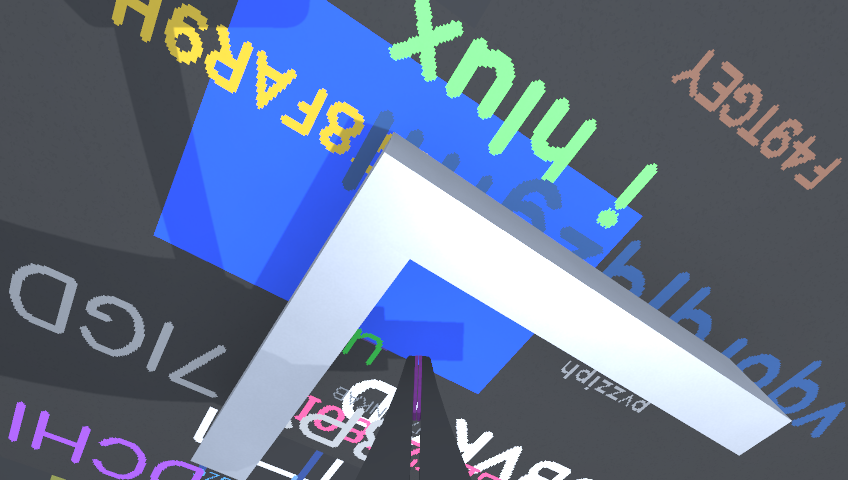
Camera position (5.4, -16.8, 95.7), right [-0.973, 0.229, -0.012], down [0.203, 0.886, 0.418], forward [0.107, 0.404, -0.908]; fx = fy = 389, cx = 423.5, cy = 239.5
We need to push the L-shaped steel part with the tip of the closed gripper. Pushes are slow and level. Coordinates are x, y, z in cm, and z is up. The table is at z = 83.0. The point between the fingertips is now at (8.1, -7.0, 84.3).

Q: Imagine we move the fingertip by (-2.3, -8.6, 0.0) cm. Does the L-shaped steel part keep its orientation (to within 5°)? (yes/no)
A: no

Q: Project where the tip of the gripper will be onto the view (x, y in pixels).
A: (427, 109)

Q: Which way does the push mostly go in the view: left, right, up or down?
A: up

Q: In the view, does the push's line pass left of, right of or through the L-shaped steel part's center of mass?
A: Left of it
